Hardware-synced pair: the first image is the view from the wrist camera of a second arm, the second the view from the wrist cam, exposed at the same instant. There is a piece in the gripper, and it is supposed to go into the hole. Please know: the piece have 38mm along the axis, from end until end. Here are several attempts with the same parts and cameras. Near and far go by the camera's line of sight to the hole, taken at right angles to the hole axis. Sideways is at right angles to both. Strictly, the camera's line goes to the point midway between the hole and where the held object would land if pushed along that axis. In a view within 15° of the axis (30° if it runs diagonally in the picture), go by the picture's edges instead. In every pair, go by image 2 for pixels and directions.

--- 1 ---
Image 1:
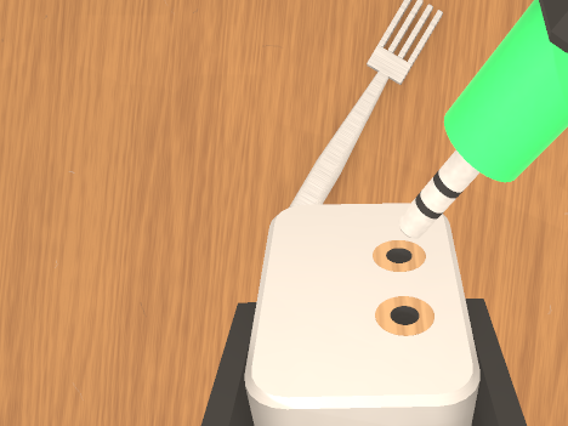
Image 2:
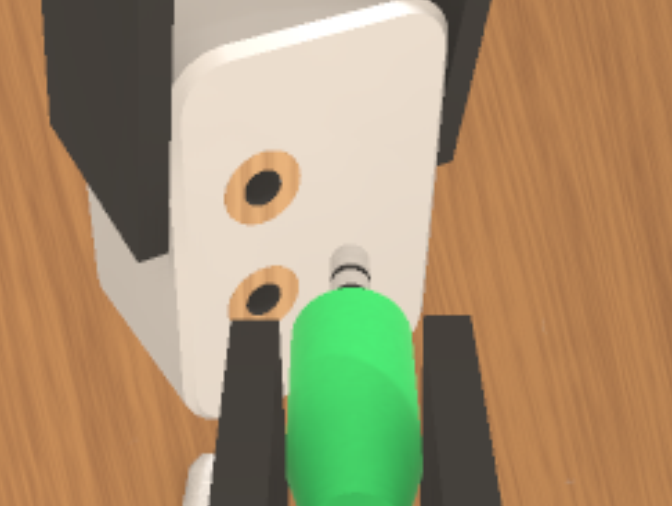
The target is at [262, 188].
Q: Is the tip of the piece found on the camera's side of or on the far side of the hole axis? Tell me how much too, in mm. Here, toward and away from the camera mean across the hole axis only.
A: 1.6 mm to the camera's side

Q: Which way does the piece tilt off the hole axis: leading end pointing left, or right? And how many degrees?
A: 19 degrees right

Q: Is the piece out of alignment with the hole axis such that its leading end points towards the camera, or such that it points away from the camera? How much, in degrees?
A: 27 degrees away

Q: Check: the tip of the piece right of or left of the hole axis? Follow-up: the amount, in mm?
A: 1.5 mm right

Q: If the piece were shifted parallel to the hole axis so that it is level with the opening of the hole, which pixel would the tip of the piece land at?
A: [265, 168]

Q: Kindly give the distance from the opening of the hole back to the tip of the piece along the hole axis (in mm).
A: 15.8

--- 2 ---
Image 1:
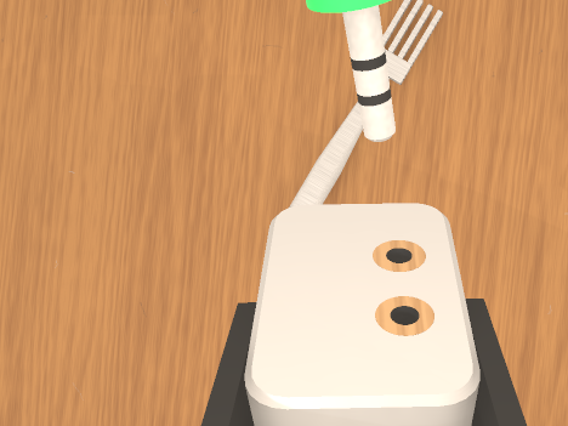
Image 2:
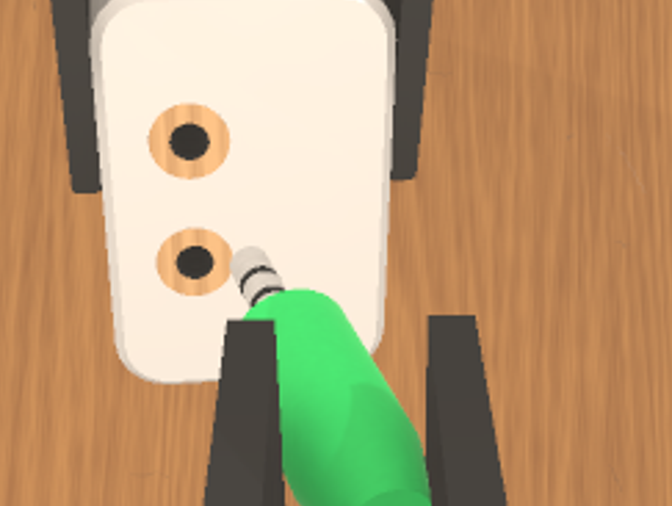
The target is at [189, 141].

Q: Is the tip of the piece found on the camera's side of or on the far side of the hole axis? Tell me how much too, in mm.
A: 0.4 mm to the far side

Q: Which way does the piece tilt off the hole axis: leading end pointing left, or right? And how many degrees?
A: 9 degrees left

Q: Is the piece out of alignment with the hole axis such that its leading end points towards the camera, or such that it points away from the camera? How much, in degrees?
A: 1 degree towards

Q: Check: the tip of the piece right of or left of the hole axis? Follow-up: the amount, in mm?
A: 3.6 mm right

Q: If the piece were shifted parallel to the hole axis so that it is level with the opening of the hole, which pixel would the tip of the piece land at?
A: [224, 140]

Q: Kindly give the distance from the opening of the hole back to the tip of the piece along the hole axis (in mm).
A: 26.3

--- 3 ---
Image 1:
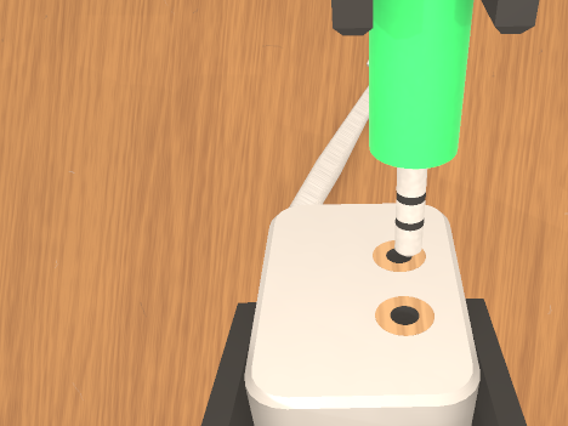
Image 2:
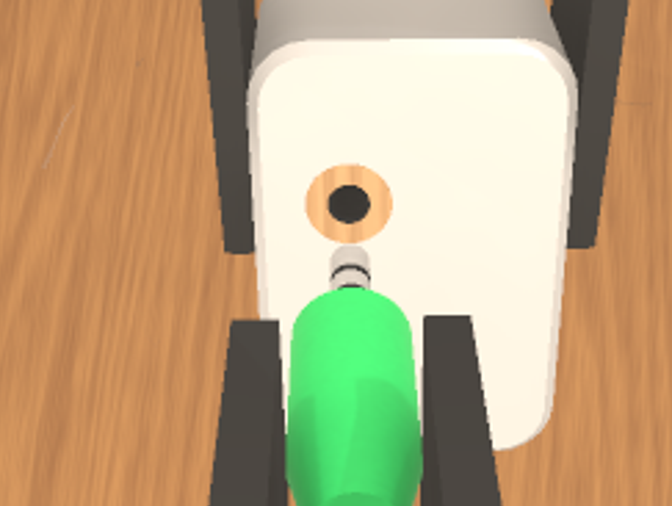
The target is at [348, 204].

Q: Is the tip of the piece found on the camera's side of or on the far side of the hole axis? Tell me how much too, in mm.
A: 0.0 mm

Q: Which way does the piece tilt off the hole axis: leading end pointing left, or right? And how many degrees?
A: 0 degrees

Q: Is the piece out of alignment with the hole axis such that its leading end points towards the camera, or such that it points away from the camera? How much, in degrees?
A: 0 degrees

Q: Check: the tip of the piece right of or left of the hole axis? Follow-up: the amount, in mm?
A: 0.0 mm

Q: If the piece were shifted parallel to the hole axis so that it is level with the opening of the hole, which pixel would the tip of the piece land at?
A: [348, 204]

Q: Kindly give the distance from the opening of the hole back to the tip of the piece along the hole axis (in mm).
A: 11.1

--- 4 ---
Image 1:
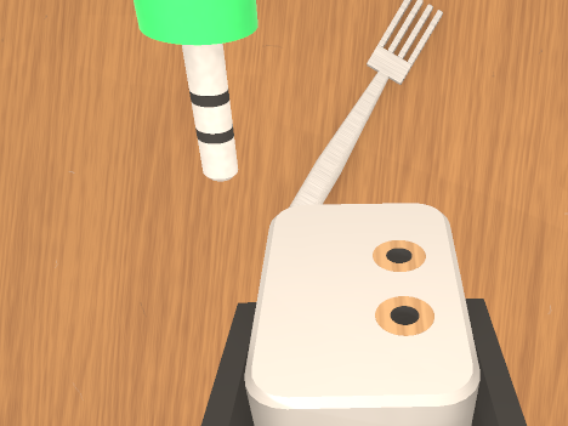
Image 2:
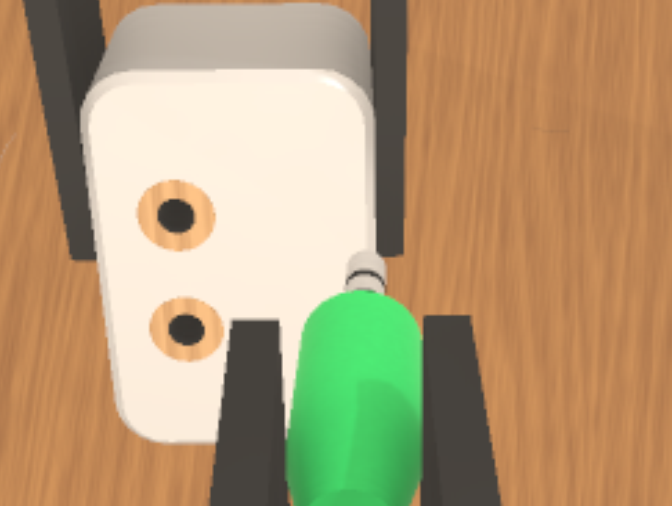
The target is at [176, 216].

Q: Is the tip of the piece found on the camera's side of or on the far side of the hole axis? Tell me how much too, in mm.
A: 9.7 mm to the camera's side

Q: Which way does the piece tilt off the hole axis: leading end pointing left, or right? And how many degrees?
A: 3 degrees right

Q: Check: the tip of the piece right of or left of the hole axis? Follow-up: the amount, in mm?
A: 19.1 mm right

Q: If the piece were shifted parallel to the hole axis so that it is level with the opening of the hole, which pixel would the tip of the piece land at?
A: [361, 153]

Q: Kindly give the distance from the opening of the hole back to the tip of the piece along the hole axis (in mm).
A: 25.8

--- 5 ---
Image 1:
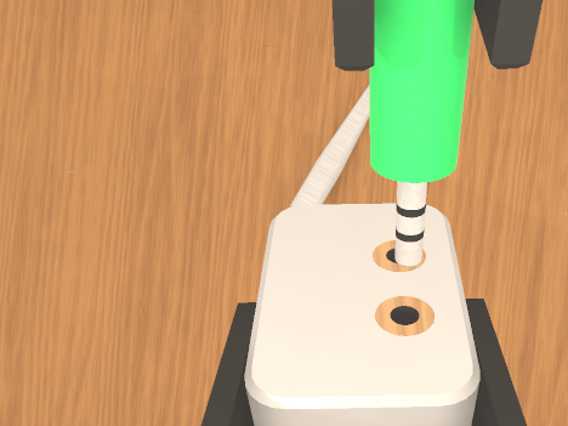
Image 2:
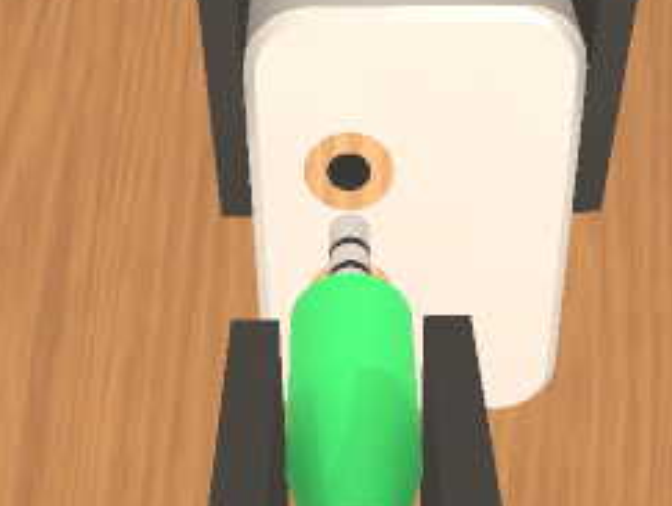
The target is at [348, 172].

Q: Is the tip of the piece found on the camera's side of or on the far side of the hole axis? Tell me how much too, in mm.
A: 0.2 mm to the camera's side

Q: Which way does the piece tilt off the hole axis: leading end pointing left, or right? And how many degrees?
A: 0 degrees

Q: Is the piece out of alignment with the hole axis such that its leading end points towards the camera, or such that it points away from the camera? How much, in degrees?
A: 0 degrees

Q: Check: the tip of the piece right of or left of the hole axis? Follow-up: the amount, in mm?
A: 0.1 mm left

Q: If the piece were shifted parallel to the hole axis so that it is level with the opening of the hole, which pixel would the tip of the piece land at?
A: [348, 170]

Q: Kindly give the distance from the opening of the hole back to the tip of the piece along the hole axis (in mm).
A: 9.5
